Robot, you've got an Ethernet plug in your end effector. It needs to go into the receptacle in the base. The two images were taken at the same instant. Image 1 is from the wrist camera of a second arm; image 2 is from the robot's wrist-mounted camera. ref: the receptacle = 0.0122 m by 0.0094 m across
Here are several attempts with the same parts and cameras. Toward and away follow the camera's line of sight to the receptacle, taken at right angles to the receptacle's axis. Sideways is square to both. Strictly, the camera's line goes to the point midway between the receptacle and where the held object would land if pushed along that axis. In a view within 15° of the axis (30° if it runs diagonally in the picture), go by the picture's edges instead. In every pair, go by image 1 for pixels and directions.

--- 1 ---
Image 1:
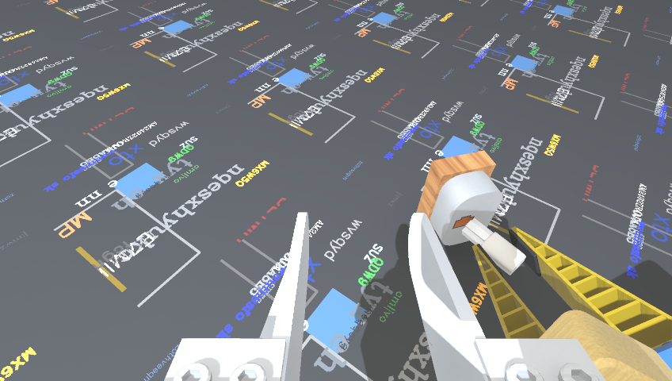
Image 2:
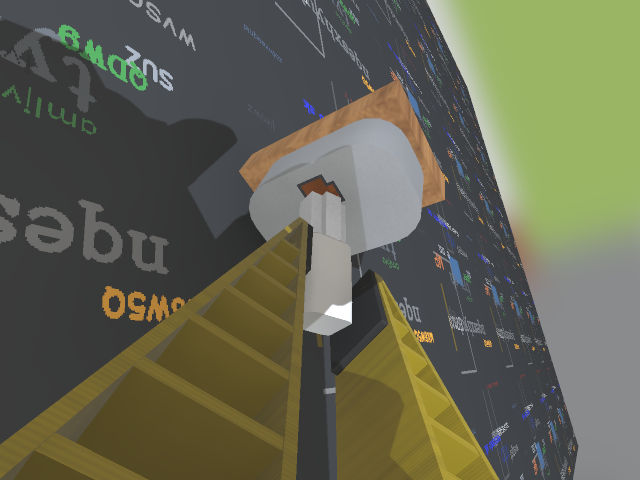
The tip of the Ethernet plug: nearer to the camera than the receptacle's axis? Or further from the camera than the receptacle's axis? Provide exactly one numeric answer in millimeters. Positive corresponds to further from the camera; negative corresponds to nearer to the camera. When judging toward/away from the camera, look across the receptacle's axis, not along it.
-1.6
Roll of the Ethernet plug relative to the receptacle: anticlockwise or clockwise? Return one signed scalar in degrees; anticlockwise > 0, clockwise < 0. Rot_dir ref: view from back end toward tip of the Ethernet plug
22
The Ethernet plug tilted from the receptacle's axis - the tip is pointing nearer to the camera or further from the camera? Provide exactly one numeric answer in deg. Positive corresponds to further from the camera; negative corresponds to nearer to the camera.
-12
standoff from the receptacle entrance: 4.3 mm

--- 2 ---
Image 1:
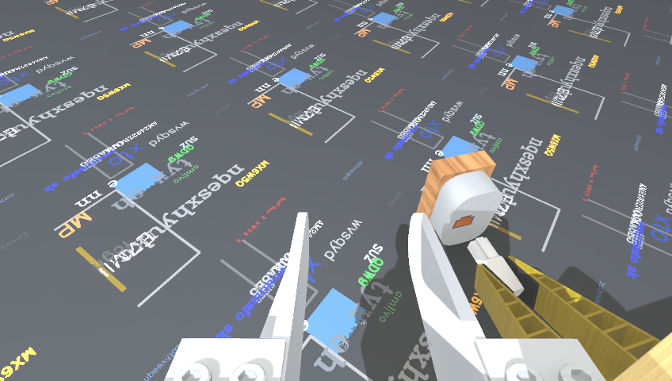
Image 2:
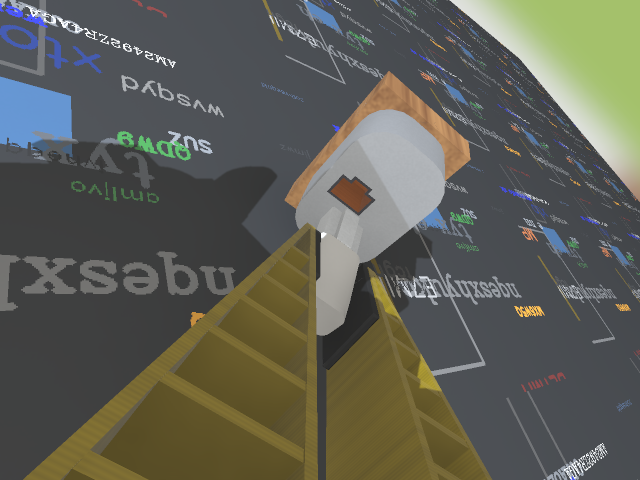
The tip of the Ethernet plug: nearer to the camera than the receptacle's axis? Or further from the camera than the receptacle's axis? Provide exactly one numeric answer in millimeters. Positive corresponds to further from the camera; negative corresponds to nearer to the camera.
0.0
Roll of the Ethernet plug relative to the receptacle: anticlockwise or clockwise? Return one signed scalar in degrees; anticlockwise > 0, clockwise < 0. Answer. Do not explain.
0
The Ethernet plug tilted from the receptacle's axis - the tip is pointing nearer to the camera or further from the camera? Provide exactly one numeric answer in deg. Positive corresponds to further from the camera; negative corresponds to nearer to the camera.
0
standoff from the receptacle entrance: 16.3 mm

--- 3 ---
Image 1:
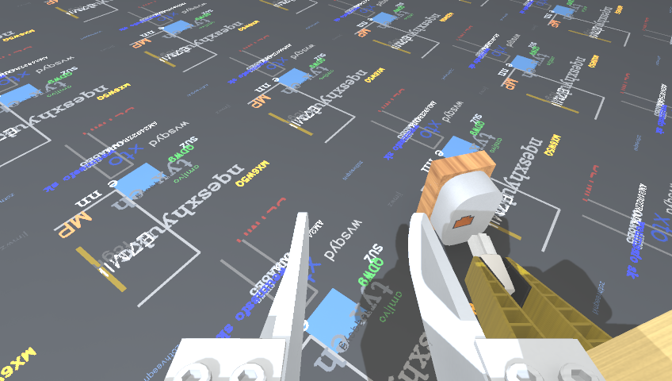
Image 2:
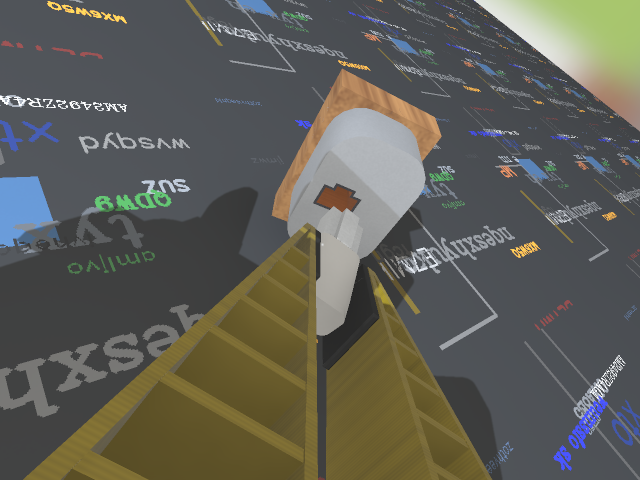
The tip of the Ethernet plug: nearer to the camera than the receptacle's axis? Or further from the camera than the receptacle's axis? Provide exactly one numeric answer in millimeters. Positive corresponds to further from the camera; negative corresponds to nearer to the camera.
-4.0
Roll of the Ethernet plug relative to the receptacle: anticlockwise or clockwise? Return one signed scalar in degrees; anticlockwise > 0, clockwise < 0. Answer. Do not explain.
-9
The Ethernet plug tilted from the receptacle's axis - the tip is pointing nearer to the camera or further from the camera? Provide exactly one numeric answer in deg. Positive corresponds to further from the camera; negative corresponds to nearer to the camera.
7
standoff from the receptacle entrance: 16.1 mm

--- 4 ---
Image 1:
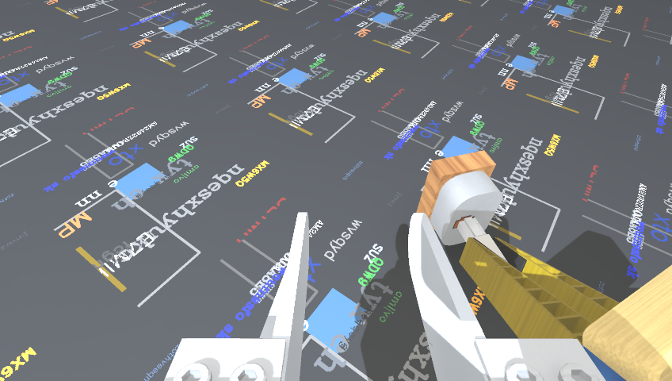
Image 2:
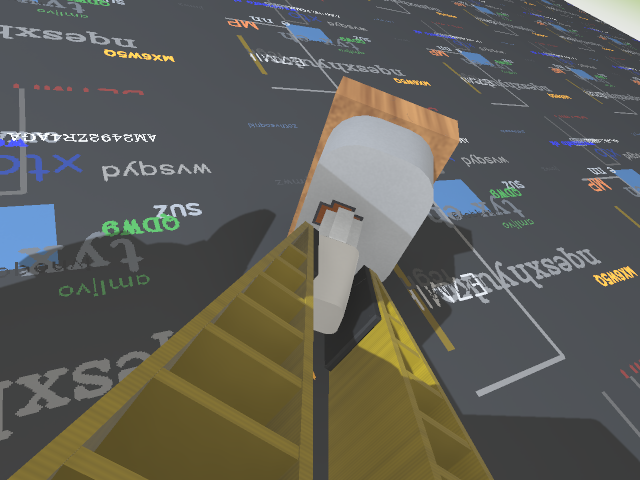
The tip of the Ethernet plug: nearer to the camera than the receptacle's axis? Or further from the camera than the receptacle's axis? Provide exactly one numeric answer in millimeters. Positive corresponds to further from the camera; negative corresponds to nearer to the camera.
1.0
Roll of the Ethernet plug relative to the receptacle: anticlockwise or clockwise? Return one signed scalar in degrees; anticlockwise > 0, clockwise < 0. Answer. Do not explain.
4
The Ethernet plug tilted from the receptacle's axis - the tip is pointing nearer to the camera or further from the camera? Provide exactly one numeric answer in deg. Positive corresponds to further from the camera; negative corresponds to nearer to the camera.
3
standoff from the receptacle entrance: 0.5 mm
